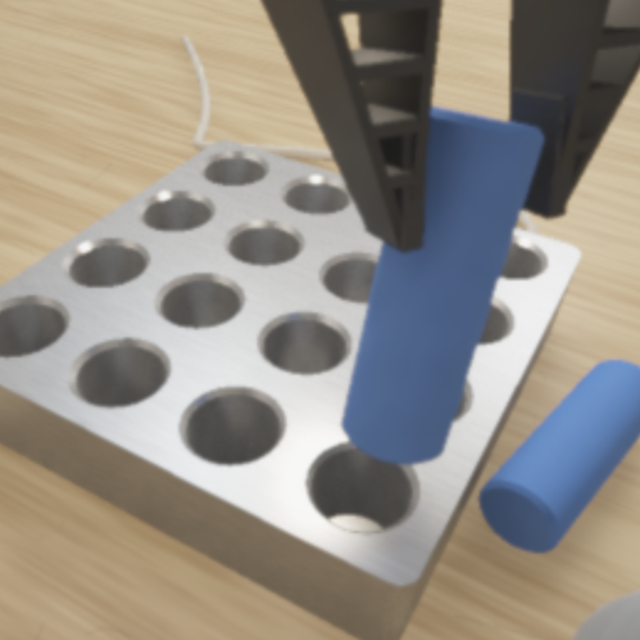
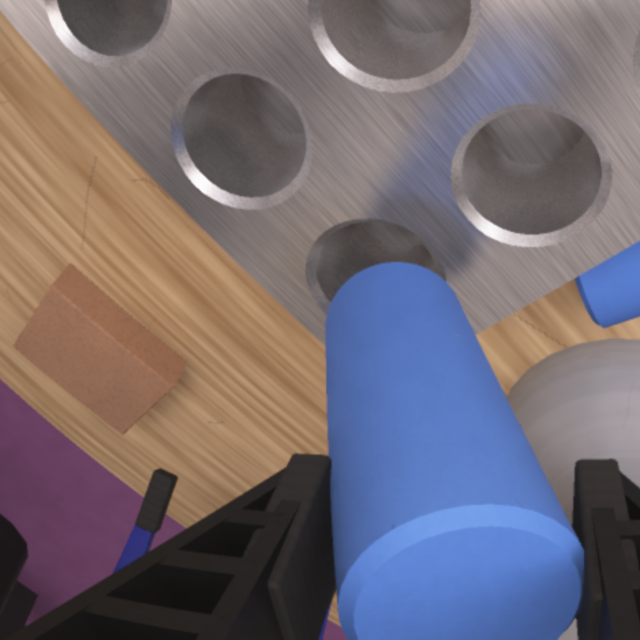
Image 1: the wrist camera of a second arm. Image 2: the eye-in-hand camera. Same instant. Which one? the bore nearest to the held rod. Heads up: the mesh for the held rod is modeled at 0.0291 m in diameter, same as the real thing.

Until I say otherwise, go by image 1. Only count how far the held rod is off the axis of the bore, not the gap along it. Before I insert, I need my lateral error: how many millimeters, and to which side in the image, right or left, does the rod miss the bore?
6 mm, right
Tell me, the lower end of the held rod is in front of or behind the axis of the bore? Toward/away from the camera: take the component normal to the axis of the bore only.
behind
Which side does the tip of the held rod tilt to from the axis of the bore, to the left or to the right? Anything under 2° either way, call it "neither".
left
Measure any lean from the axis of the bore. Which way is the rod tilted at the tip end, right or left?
Left
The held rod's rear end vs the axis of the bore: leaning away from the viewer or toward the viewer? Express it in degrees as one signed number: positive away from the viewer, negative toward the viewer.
+21
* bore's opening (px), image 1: [362, 484]
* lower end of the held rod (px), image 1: [391, 438]
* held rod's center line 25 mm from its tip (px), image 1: [414, 354]
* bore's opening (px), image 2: [374, 281]
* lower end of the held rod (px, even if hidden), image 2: [394, 325]
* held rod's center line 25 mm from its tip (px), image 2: [407, 380]
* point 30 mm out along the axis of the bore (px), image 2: [347, 368]
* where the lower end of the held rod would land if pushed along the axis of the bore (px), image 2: [405, 280]
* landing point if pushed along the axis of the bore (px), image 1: [384, 475]
